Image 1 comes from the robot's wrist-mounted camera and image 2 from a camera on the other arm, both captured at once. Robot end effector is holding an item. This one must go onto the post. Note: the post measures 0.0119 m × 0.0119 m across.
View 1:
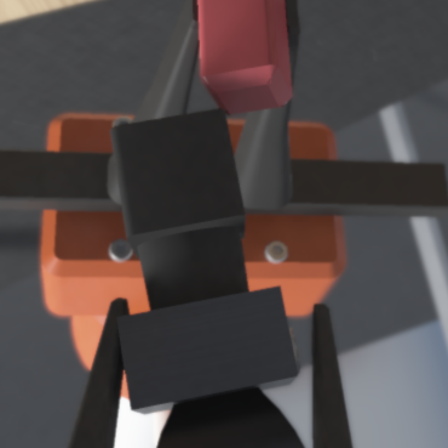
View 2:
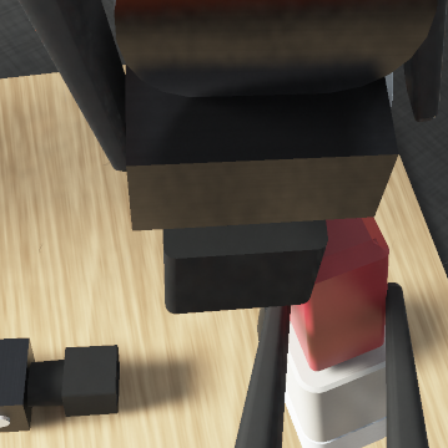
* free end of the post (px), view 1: (248, 100)
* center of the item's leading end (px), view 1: (170, 134)
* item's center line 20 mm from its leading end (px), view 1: (193, 262)
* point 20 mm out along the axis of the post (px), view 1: (255, 224)
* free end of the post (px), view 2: (331, 225)
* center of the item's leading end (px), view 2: (234, 243)
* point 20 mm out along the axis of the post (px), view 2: (327, 131)
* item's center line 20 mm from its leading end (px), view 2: (244, 163)
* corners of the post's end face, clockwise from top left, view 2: (285, 209), (350, 186), (377, 241), (310, 266)
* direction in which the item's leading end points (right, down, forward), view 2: [-0.17, 0.54, 0.83]
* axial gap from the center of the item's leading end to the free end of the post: 3.7 mm
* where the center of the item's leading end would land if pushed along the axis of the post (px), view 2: (237, 258)
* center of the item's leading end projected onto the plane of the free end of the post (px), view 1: (170, 112)

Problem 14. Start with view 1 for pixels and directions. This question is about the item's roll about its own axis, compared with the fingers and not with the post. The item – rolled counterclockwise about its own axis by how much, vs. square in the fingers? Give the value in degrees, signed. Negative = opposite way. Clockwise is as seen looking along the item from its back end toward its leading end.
-1

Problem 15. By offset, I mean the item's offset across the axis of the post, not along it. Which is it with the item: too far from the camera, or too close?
Too far from the camera, 3.3 mm.

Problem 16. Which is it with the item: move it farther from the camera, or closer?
Move it closer to the camera, 3.3 mm.

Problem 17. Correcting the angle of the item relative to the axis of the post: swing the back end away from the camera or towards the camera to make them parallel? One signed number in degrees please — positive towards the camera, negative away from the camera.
7

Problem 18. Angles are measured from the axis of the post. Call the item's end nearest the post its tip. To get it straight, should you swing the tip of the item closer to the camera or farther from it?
farther

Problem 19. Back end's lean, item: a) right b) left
a

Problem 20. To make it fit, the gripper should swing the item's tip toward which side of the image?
Right

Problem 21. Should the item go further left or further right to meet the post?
right

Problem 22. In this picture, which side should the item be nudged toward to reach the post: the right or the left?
It should be nudged toward the right.

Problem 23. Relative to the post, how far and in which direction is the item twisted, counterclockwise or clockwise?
It's twisted 15° clockwise.

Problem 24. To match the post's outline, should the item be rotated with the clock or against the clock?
against

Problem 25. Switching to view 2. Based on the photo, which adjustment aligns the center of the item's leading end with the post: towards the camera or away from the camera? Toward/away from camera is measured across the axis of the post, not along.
away

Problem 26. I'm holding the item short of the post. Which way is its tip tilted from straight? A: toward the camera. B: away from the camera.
B

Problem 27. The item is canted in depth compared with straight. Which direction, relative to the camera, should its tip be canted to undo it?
Toward the camera
